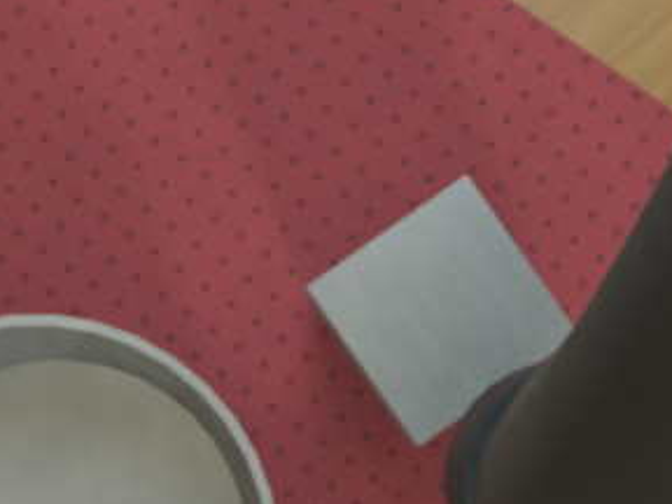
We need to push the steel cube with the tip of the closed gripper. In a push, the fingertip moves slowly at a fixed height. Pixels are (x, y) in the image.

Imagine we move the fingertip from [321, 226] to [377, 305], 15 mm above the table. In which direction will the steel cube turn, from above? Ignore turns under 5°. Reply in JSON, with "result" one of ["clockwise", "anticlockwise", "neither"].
{"result": "anticlockwise"}
